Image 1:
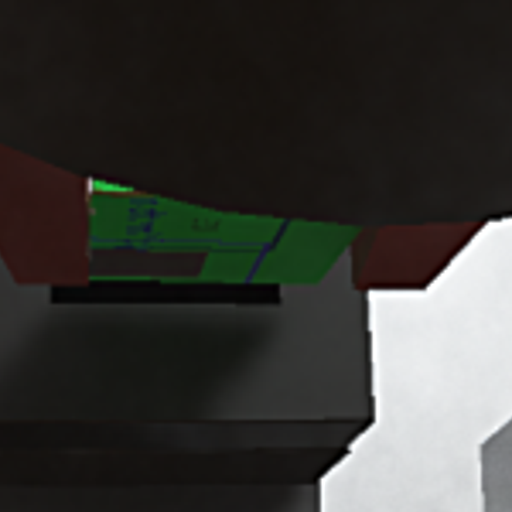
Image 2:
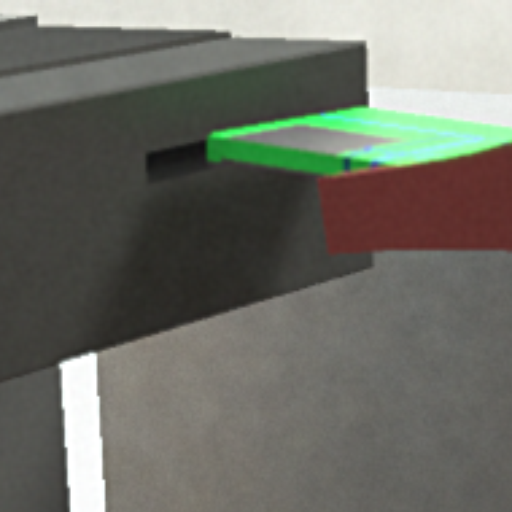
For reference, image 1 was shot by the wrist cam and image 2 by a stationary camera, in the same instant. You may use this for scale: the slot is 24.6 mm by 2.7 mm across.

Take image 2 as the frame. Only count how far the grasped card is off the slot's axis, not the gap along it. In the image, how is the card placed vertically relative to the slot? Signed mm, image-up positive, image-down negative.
+1.7 mm
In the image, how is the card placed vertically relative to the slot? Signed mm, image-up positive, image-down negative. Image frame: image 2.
+1.7 mm
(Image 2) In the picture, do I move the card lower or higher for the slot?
Move it lower in the picture.
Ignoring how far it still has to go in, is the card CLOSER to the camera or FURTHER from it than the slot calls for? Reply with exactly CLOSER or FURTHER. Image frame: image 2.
FURTHER
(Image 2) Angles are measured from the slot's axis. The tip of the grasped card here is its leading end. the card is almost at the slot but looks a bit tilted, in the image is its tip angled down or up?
its tip is angled up.
